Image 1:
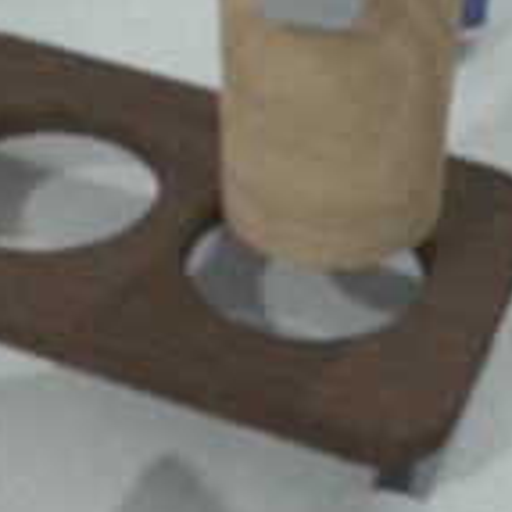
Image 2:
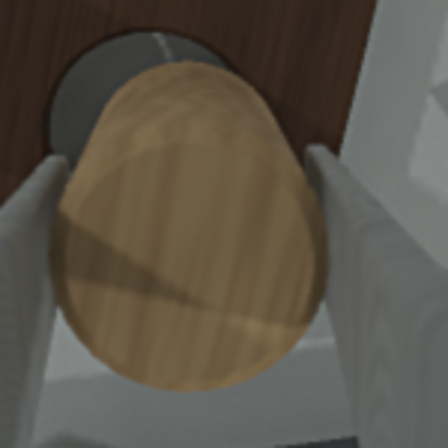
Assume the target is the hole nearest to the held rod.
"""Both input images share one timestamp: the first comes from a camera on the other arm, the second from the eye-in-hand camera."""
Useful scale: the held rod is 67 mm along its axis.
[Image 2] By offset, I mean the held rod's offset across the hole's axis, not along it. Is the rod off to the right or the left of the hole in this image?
The right

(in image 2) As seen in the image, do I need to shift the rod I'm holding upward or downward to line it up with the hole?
upward

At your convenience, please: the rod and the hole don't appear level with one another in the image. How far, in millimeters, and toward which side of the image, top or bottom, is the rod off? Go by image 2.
Toward the bottom, 2.1 mm

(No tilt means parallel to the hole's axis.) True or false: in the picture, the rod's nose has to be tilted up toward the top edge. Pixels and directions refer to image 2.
True

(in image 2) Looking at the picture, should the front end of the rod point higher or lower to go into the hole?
higher
